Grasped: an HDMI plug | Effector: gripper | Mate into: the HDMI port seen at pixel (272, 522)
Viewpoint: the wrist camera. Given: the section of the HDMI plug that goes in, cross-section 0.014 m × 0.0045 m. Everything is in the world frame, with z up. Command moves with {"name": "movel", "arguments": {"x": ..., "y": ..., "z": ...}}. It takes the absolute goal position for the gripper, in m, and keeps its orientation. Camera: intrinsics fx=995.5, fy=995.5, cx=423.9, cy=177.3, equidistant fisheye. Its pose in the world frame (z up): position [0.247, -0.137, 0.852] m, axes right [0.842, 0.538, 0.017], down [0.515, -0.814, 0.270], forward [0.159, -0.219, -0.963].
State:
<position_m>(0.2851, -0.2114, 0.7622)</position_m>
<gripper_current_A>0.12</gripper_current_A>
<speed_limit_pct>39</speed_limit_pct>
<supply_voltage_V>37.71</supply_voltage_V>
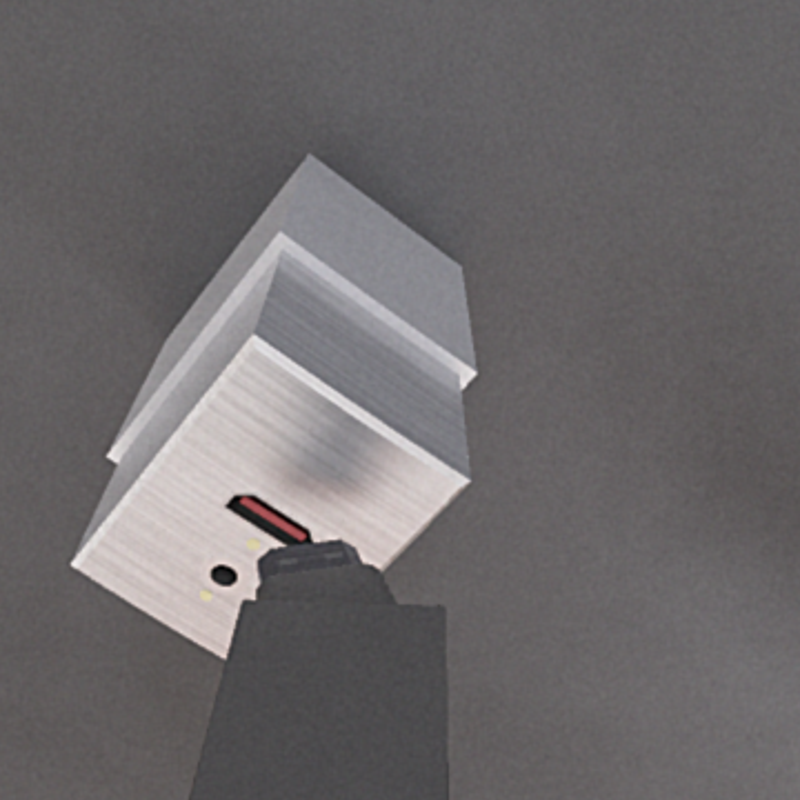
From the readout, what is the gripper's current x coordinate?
0.2851
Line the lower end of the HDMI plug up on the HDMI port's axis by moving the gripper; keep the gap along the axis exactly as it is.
{"name": "movel", "arguments": {"x": 0.2807, "y": -0.2151, "z": 0.7622}}
